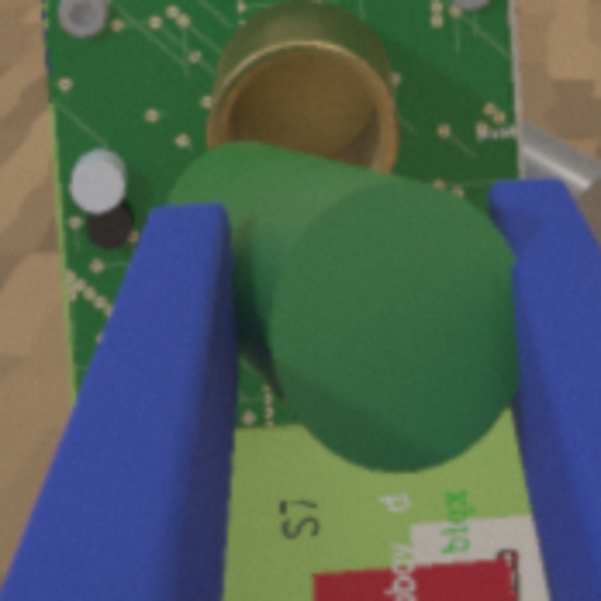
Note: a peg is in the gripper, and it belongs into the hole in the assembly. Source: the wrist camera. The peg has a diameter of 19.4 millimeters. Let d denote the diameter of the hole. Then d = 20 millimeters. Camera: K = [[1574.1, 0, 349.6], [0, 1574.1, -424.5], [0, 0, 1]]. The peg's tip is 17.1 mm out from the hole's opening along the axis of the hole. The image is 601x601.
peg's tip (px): (243,227)
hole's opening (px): (303,136)
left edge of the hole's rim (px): (226,132)
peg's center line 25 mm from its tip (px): (279,248)
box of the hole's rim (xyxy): [226, 60, 379, 211]
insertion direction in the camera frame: [-0.02, -0.05, 1.00]
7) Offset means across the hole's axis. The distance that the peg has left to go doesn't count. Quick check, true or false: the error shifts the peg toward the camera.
False
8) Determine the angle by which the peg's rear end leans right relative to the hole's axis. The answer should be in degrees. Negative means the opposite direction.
10
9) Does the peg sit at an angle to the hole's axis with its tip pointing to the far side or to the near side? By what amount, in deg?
21° to the far side
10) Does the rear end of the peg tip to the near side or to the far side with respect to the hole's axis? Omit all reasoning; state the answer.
near side
